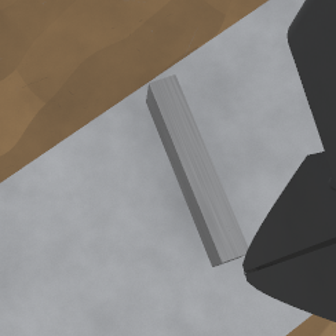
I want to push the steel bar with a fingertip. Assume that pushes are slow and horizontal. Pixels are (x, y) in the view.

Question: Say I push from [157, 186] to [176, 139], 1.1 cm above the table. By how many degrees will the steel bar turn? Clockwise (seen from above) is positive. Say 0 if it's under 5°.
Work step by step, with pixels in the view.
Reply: In the view, it goes mostly up.
The center of mass is at [193, 171].
The push's line passes left of the center of mass.
Pushing up, left of the center of mass, turns it clockwise.
Answer: 13
